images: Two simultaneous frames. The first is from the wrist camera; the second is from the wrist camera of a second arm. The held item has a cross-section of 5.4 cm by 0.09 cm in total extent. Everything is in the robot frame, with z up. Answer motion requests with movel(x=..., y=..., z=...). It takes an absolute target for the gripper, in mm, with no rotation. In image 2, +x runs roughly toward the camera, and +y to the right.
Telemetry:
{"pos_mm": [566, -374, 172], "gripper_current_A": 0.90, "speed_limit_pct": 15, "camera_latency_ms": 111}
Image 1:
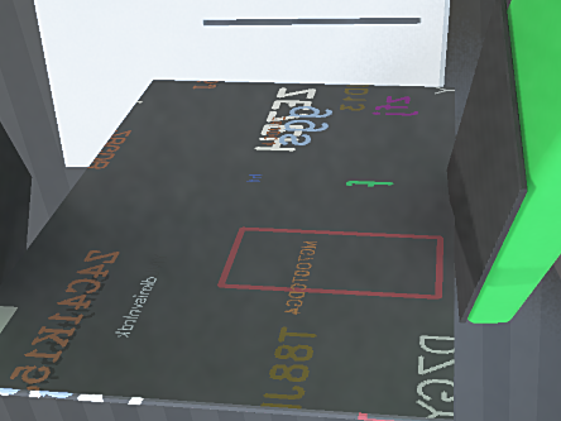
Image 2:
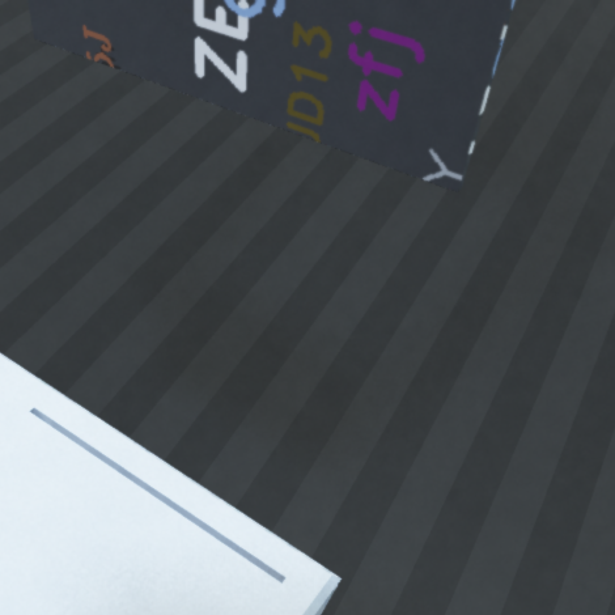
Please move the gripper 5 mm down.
movel(x=566, y=-374, z=167)
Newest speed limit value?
15%
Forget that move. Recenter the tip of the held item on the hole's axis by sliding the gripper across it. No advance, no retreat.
movel(x=566, y=-374, z=172)
